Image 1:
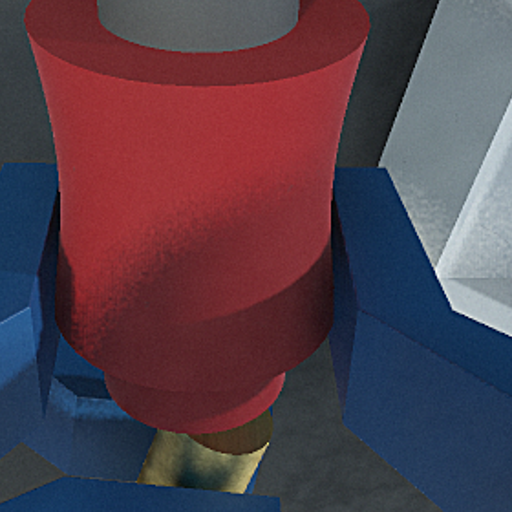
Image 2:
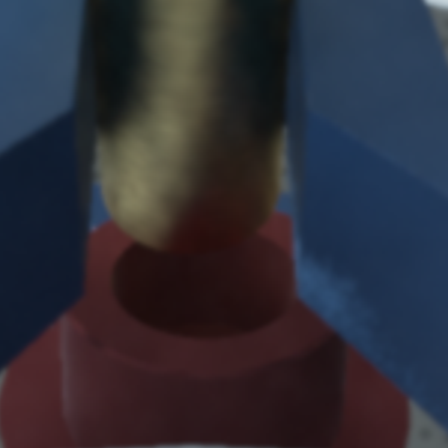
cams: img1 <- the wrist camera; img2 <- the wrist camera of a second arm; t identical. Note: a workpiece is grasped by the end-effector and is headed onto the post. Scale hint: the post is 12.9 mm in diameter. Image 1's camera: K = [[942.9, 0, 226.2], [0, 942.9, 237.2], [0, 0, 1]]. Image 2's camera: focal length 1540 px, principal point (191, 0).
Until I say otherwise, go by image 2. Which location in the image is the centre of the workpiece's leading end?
(205, 277)
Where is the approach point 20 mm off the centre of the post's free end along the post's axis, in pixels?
(191, 341)
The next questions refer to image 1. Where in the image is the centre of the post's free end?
(222, 412)
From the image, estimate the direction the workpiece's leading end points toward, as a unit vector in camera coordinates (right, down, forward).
[-0.03, 0.82, 0.57]
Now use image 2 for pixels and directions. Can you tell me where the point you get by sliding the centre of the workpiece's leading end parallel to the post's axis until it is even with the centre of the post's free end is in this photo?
(205, 236)
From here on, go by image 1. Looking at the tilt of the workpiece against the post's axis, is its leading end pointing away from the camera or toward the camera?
away
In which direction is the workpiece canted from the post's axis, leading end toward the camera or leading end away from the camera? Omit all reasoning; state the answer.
away
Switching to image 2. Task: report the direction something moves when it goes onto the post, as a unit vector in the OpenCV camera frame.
[0.00, -0.73, -0.69]
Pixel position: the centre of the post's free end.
(191, 181)
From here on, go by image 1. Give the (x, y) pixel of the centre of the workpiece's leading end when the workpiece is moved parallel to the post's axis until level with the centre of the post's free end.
(182, 397)
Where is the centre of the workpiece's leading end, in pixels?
(194, 369)
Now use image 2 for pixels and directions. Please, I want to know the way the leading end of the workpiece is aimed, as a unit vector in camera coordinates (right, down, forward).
[0.01, -0.89, -0.45]
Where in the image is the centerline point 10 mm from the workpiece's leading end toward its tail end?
(203, 387)
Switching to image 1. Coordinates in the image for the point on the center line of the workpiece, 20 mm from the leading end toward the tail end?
(196, 226)
